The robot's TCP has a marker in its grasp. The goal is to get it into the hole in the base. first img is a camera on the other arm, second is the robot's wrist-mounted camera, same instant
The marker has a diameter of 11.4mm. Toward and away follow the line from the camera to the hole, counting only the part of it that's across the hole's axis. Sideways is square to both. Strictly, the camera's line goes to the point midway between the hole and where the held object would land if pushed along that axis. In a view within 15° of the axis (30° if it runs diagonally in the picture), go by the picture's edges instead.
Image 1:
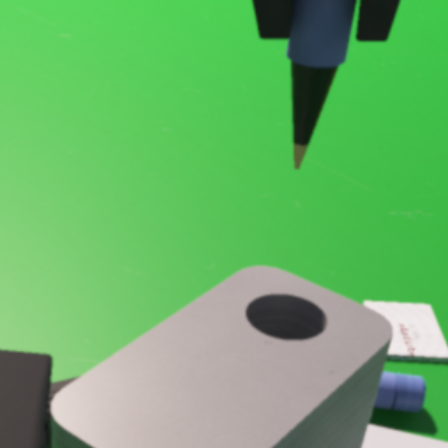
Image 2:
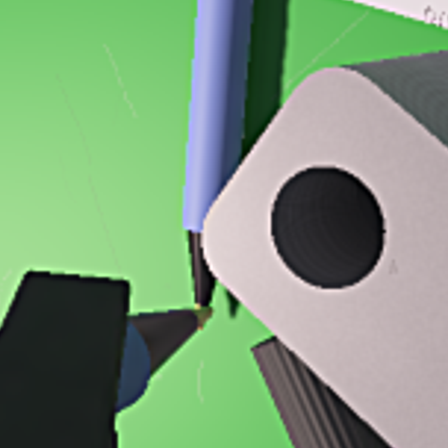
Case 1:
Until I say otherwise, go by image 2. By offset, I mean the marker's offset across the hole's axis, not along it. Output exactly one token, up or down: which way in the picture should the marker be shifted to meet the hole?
up
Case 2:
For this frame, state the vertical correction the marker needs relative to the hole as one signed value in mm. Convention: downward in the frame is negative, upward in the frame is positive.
+4 mm
